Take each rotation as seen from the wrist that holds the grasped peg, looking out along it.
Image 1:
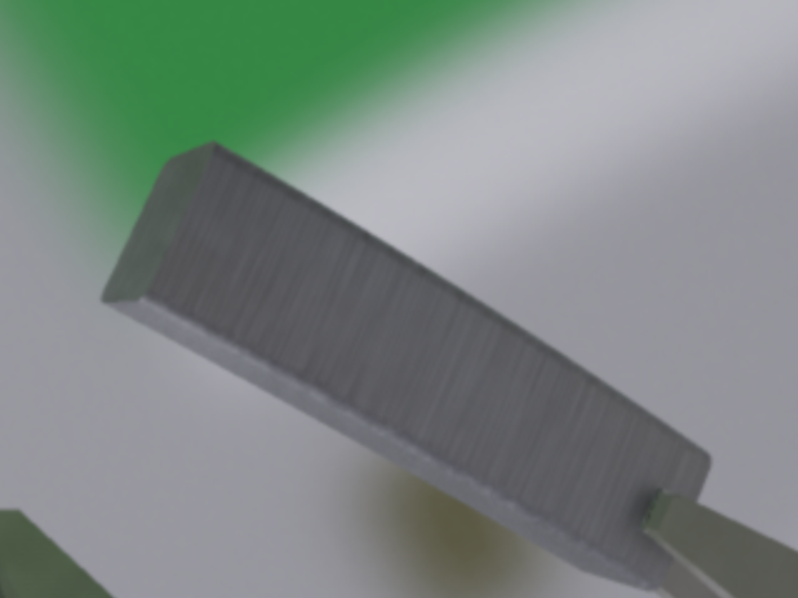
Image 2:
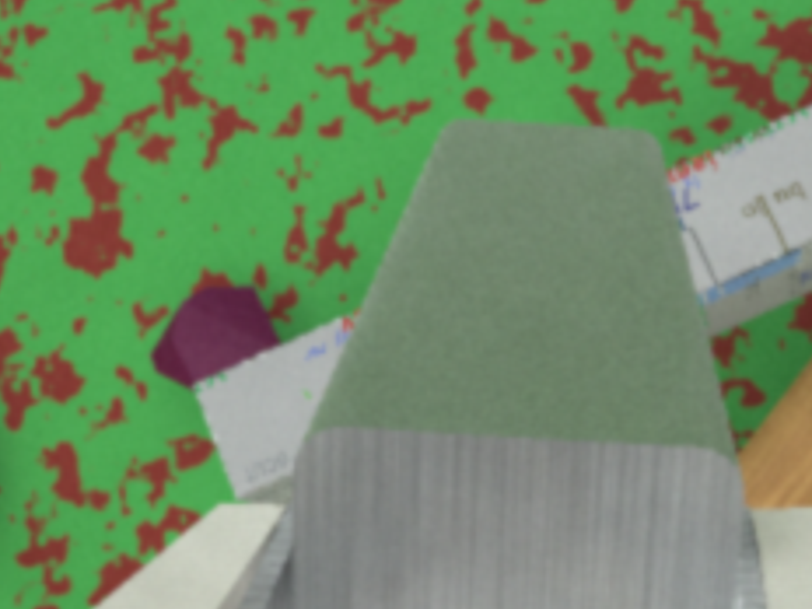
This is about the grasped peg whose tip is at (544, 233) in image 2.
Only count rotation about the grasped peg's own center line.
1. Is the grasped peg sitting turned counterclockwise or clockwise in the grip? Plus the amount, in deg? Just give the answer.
3.8 degrees clockwise

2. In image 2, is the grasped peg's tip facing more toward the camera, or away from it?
Away

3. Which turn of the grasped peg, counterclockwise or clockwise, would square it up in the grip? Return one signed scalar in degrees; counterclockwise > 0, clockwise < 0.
3.8
